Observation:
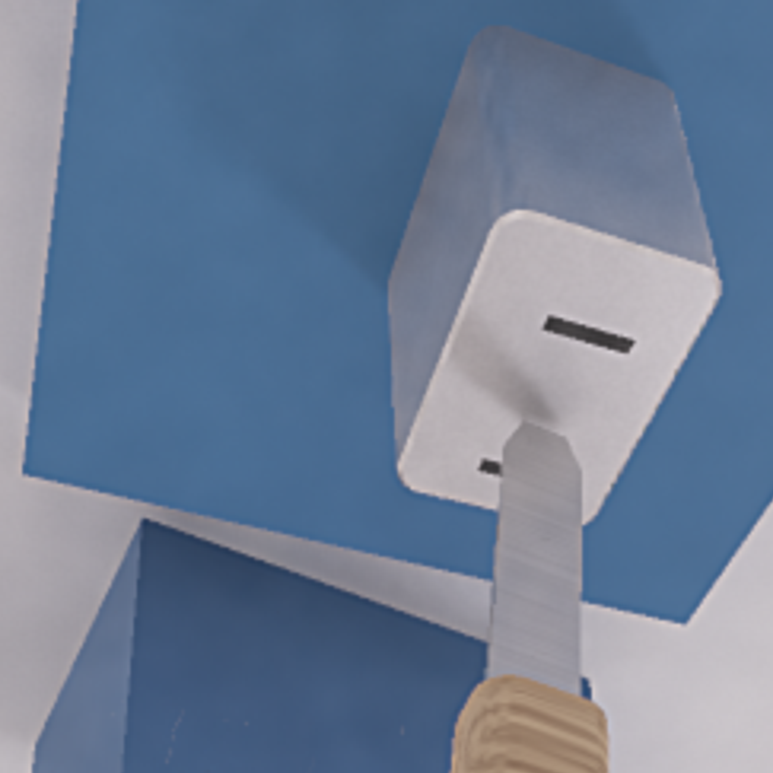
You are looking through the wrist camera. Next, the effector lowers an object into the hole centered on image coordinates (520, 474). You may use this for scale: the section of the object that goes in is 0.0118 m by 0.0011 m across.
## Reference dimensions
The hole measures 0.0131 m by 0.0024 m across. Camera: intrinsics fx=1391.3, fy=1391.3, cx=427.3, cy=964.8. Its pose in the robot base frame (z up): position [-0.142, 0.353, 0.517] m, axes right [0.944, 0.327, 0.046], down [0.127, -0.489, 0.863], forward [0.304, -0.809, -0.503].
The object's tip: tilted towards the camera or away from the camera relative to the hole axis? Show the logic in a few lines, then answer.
If it were straight, the object would be seen about 39° from end-on
It's seen about 29° from end-on
Its rear end leans 39 - 29 = 10° towards the camera, so its tip points away from the camera
Final answer: away

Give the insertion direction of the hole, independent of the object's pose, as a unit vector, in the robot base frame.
[0.00, 0.00, -1.00]

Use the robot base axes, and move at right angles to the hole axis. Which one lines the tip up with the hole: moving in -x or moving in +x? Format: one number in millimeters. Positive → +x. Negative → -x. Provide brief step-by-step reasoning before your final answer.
Move right ≈ -4.3 mm, along [0.88, 0.48, 0.00]
Move away from the camera ≈ 8.2 mm, along [0.48, -0.88, 0.00]
x: -4.3 × 0.88 + 8.2 × 0.48 = 0.2 mm
Final answer: 0.2

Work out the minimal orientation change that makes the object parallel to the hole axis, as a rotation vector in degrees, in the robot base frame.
[6, 10, 0]

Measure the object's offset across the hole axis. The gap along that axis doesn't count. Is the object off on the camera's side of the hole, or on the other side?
the camera's side

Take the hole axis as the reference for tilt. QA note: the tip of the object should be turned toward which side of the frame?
Left

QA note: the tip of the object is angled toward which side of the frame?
Right

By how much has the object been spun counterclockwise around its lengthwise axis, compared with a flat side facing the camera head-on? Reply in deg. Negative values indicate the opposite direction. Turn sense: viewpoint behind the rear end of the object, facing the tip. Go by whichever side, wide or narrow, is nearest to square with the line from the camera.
-22

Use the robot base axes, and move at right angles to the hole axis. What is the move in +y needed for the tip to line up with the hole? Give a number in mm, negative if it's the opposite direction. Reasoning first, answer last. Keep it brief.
Move right ≈ -4.3 mm, along [0.88, 0.48, 0.00]
Move away from the camera ≈ 8.2 mm, along [0.48, -0.88, 0.00]
y: -4.3 × 0.48 + 8.2 × -0.88 = -9.3 mm
Final answer: -9.3

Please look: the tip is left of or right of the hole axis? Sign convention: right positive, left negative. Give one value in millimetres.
4.3
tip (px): (544, 430)
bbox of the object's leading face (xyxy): [522, 420, 565, 440]
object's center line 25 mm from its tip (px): (539, 528)
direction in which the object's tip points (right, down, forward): [0.08, -0.77, 0.63]
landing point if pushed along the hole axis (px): (543, 425)
